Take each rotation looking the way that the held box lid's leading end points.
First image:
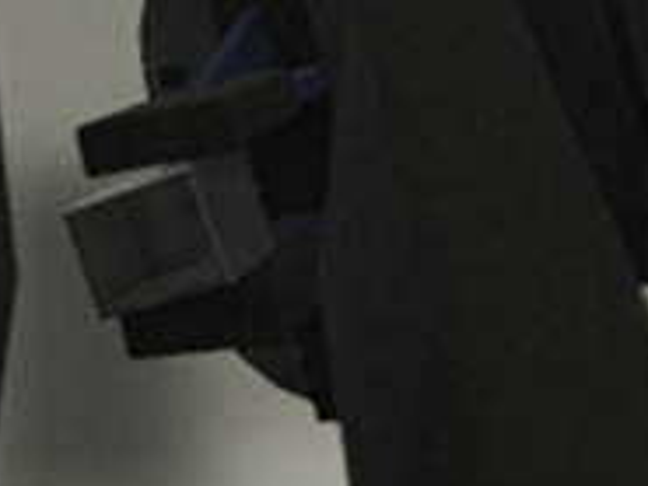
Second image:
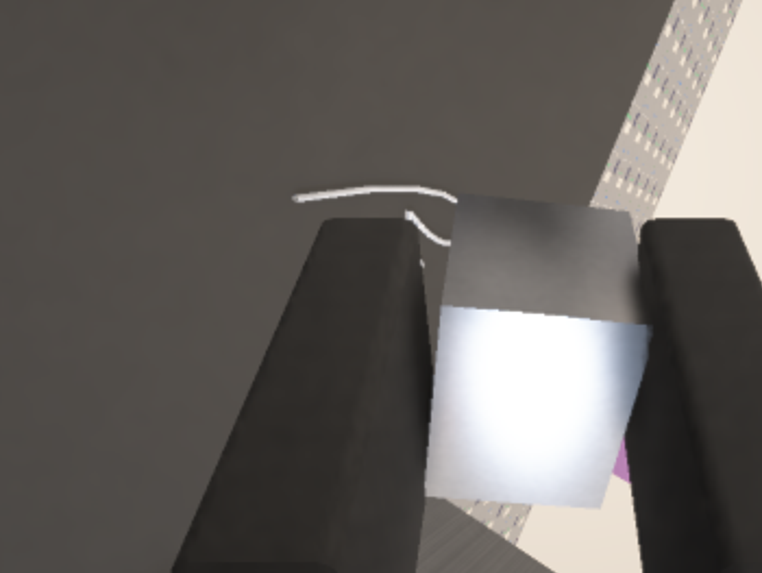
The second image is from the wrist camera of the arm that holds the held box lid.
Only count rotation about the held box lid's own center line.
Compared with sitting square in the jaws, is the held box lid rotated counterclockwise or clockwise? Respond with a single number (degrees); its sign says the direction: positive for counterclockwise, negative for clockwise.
-8
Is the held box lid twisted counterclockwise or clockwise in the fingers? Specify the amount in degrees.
Clockwise, 8 degrees
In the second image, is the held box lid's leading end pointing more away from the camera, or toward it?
Away
